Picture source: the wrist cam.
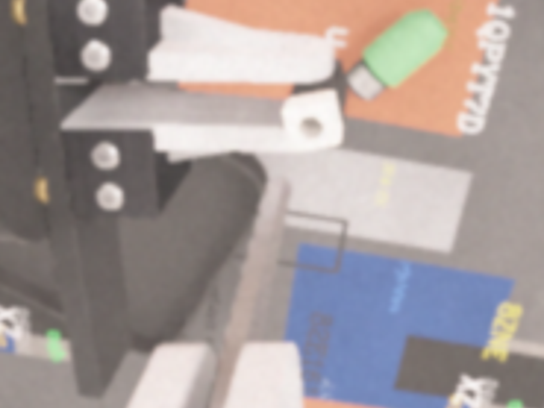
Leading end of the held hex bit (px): [279, 187]
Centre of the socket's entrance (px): [311, 127]
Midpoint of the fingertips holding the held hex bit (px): [237, 373]
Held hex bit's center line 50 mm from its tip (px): [234, 371]
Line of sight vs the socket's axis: 22 degrees
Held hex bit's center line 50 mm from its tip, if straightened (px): [220, 404]
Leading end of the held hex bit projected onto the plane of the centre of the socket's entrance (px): [289, 153]
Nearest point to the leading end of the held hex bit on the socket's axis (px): [302, 160]

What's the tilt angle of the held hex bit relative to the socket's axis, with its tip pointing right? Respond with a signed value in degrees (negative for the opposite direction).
-1

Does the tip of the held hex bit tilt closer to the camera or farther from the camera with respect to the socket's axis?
Farther

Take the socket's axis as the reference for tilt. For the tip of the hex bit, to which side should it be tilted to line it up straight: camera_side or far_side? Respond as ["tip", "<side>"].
["tip", "camera_side"]

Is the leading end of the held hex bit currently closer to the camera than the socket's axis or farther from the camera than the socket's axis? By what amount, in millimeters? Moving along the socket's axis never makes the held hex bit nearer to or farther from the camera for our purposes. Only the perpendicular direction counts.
Farther, 5.1 mm

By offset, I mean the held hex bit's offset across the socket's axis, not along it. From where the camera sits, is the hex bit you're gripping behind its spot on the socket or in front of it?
Behind

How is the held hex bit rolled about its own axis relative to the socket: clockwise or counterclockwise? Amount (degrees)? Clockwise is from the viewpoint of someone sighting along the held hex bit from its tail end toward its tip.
Can't tell exactly from this view: probably between 15 degrees clockwise and 14 degrees counterclockwise. A closer look or another angle would help.

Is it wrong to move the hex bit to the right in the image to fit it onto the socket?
No
